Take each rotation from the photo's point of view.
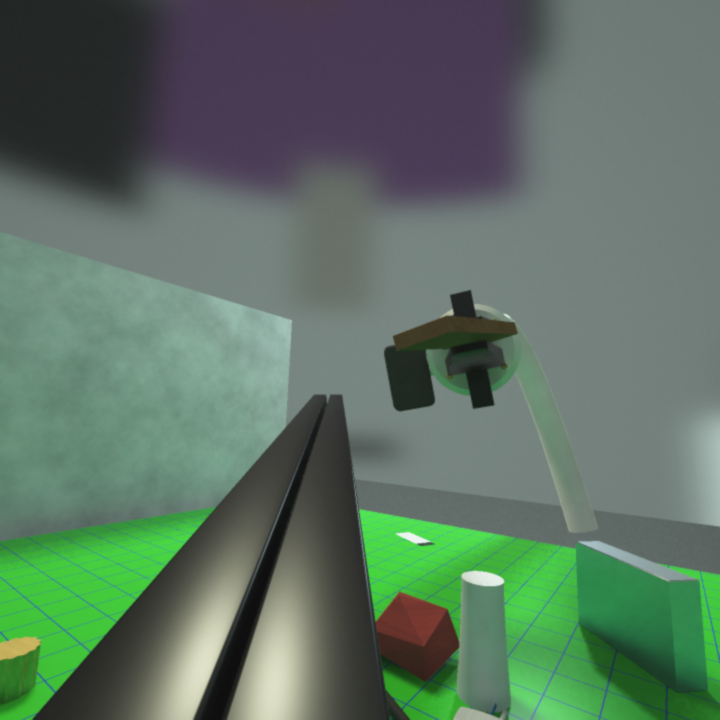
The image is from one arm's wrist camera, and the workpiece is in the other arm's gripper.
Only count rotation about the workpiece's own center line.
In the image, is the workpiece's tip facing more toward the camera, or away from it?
toward

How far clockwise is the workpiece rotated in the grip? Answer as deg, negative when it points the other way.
-5
